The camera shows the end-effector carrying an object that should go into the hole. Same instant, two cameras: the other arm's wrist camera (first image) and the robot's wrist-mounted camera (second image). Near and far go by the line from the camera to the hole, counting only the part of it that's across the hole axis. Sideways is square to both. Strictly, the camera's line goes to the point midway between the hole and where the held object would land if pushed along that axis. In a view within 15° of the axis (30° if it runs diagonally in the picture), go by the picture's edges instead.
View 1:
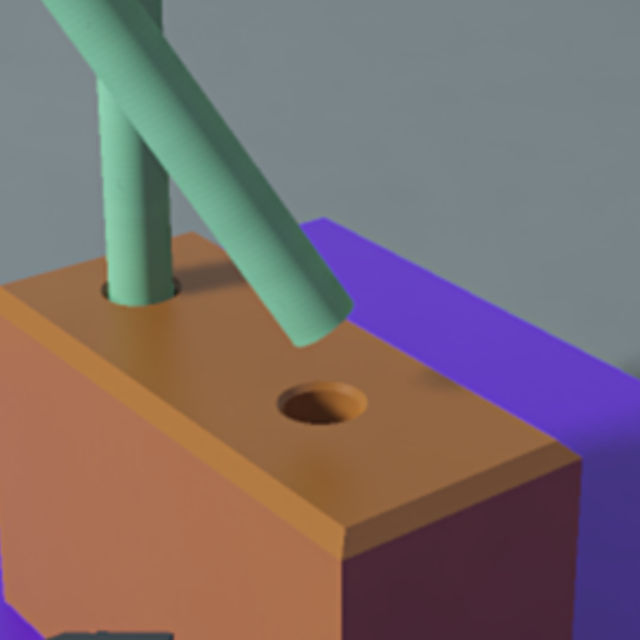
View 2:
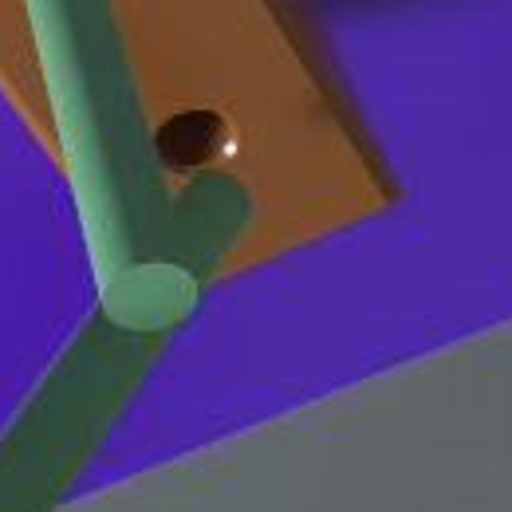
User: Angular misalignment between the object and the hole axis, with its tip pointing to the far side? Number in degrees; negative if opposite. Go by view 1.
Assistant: -4.9
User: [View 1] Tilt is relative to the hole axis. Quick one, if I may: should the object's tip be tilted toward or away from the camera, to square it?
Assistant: Away
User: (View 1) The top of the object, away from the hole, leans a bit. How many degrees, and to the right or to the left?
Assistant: 33.8° to the left
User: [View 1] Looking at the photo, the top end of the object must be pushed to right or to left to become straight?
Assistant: right
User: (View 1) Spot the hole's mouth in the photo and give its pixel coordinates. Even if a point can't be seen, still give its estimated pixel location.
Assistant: x=321, y=402
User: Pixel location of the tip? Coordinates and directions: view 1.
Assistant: x=324, y=323
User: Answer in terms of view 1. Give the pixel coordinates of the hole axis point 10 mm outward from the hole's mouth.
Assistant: x=321, y=280
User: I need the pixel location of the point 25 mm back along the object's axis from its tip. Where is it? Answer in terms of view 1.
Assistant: x=121, y=43
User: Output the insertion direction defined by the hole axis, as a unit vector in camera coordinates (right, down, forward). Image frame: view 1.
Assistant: [-0.02, 0.92, 0.40]
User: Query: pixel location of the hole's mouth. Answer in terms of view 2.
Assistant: x=194, y=142
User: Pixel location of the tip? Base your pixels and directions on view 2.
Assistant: x=216, y=198
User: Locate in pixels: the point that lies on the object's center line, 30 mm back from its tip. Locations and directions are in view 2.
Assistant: x=56, y=428
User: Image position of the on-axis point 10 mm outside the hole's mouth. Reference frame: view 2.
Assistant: x=224, y=229
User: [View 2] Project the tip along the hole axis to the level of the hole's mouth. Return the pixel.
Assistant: x=197, y=142
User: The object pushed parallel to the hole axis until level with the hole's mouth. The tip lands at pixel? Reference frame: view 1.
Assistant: x=324, y=402
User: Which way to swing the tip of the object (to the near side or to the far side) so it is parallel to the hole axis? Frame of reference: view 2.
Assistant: near side
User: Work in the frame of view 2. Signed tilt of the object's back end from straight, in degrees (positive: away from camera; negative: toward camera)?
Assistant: -19.9°
